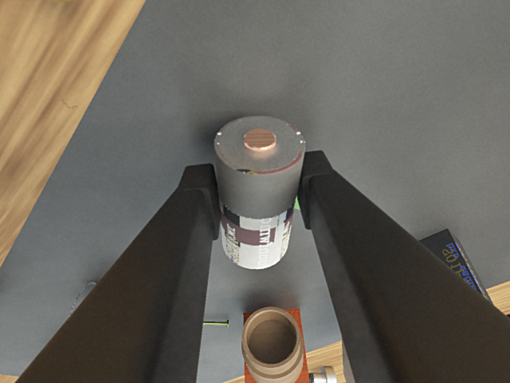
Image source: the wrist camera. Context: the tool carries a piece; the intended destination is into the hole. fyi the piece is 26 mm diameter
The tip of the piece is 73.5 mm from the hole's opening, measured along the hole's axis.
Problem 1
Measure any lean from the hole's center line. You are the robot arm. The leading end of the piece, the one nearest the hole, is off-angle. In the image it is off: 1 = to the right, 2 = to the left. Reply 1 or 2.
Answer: 2
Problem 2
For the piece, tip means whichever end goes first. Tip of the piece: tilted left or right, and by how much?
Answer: Left by 7°
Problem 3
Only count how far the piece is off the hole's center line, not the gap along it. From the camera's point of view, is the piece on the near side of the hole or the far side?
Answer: The far side.
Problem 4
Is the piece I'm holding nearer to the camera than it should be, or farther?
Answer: It's farther than it should be.
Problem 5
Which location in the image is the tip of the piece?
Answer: [255, 240]
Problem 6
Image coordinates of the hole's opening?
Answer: [270, 335]
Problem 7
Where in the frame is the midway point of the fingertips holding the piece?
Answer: [256, 182]
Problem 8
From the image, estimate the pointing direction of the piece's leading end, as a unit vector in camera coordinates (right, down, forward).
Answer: [-0.03, 0.67, 0.74]
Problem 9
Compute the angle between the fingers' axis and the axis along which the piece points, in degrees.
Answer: 71
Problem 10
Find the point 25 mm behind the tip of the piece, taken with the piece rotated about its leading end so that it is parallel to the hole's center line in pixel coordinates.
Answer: [247, 199]
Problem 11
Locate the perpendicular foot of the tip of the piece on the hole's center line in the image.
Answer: [257, 269]
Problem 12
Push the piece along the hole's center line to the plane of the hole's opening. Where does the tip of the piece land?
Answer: [268, 311]
